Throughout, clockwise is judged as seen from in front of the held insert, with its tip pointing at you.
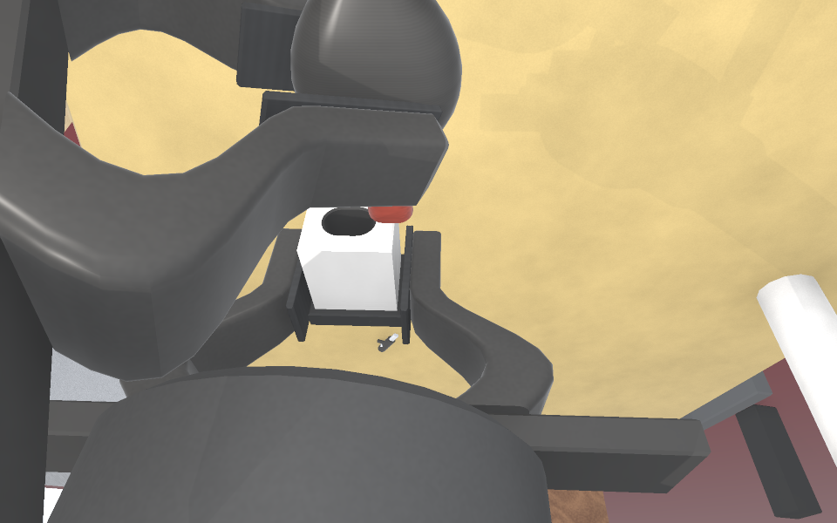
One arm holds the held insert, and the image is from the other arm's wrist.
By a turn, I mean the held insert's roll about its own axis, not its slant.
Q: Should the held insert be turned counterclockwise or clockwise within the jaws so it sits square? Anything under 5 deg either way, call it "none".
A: clockwise

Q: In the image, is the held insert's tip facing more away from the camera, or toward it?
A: away
